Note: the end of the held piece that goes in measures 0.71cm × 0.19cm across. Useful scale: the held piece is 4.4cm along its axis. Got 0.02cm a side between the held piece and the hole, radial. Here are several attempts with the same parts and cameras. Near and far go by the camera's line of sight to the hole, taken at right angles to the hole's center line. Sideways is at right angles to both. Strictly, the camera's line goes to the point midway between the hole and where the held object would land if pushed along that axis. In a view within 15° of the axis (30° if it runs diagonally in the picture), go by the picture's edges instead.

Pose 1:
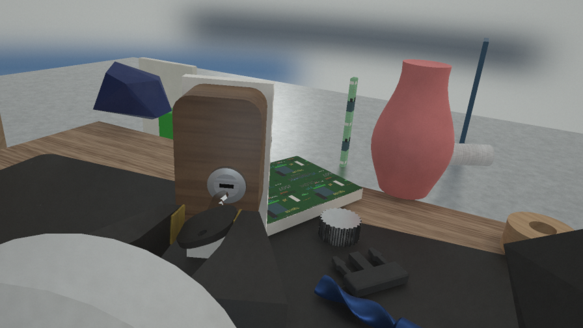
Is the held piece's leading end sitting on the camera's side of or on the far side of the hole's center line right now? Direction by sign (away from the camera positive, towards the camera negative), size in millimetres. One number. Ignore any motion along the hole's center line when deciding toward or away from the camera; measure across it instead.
-1.3
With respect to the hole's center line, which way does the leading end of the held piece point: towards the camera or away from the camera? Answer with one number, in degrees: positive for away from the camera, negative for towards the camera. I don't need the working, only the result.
0
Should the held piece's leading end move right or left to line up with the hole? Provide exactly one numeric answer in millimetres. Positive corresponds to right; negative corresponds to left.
0.5
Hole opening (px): [226, 186]
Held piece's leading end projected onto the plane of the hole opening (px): [226, 183]

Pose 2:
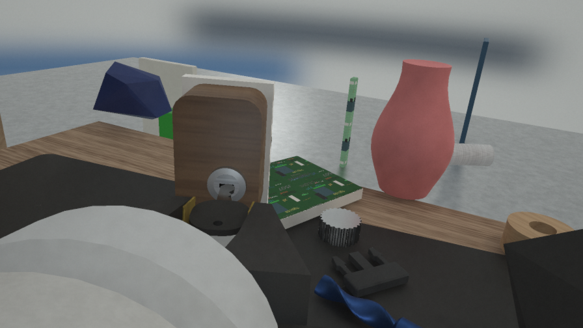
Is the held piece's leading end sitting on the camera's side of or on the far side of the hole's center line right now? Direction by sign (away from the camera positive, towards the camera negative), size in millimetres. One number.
-1.5
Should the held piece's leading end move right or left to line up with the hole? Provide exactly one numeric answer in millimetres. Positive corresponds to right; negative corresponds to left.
-0.9
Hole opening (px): [226, 186]
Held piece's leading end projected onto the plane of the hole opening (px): [229, 184]
